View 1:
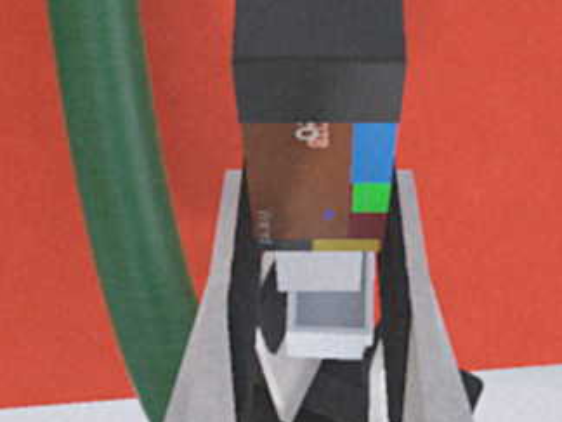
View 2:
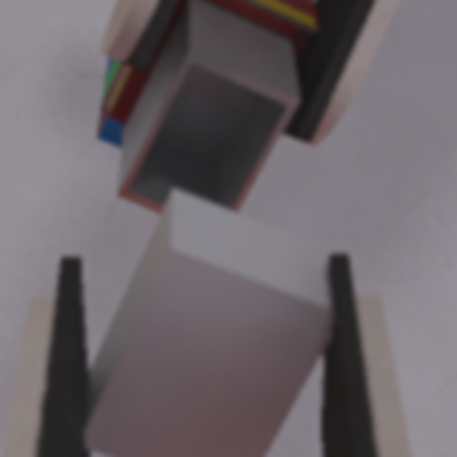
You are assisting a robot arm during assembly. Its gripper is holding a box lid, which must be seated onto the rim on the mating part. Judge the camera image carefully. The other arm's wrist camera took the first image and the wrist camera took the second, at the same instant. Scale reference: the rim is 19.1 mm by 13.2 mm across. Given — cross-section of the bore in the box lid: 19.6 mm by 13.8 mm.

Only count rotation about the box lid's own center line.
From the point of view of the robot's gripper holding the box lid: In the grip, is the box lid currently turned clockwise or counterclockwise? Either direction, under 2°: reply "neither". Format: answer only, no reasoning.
Clockwise
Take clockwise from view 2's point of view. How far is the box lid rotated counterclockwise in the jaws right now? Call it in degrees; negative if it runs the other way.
-24
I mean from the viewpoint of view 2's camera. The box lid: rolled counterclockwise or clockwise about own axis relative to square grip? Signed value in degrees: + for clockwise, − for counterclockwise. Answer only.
+24
